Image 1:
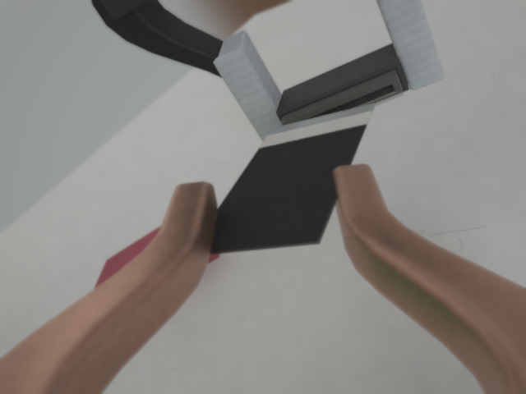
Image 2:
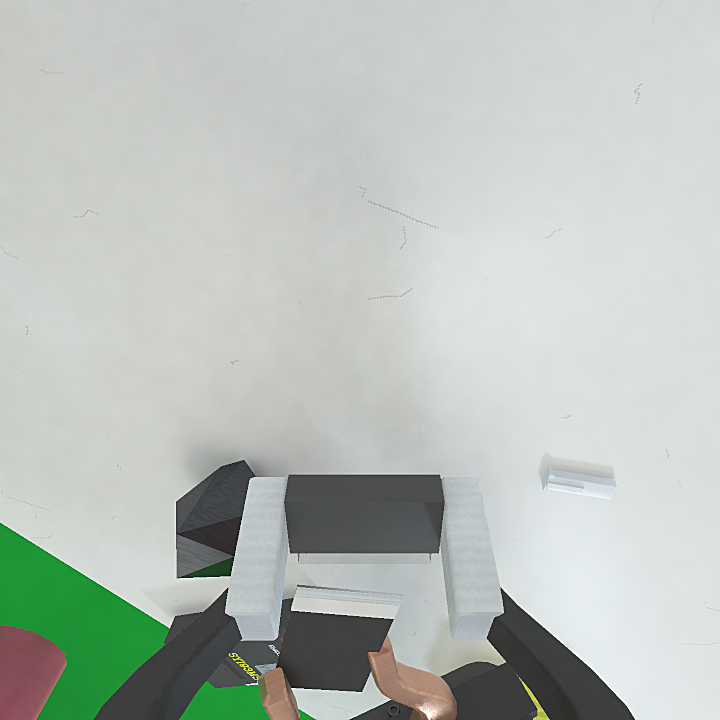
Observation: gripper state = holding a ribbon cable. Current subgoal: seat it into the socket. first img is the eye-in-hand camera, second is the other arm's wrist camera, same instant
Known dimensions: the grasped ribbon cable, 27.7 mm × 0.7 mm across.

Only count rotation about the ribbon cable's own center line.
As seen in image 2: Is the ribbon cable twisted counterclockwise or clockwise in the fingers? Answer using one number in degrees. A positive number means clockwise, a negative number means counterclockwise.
+18
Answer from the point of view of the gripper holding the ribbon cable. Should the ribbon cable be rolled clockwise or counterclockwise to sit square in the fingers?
clockwise
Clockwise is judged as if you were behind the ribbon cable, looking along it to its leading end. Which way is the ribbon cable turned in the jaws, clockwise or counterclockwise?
counterclockwise
